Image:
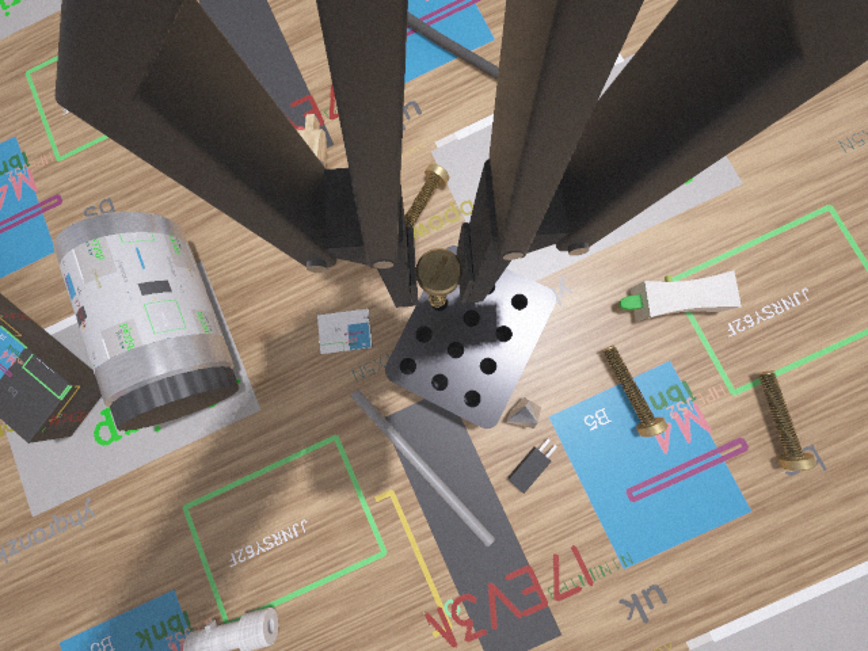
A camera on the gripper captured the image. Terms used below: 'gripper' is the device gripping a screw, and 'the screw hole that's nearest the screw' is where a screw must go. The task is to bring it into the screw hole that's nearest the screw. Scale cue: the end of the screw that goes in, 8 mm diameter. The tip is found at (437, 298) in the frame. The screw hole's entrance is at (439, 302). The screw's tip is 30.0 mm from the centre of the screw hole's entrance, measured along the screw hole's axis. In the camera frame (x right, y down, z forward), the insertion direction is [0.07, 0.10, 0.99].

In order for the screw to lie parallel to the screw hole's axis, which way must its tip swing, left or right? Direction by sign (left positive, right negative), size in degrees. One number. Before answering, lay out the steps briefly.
Tip at (437, 298)
50 mm back along its center line: (439, 271)
If it were straight, that would be at (430, 270)
The difference has a component of 8.2 px right
At about 3.04 px/mm, that's 8.2 / 3.04 = 2.7 mm
Its top leans asin(2.7 / 50) = 3° that way, so its tip points left
Answer: -3
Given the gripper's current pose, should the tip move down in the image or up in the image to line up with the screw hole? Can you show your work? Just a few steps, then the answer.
Tip at (437, 298), screw hole at (439, 302)
Gap along the axis ≈ 30.0 mm
Pushed straight in, it lands at (439, 309)
Its miss has a component of 6.6 px down in the image
Scale that way ≈ 1.88 px/mm
Offset = 6.6 / 1.88 = 3.5 mm
Answer: up
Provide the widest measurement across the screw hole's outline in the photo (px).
17 px
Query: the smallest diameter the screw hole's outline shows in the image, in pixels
16 px
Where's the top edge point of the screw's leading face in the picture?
(437, 290)
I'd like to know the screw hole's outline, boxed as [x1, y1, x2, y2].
[431, 294, 447, 311]
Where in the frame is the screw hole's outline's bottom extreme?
(439, 311)
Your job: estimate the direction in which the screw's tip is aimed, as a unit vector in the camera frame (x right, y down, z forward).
[0.02, 0.10, 1.00]
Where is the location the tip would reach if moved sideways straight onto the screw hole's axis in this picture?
(437, 291)
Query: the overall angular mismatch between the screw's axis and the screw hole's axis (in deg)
3 deg
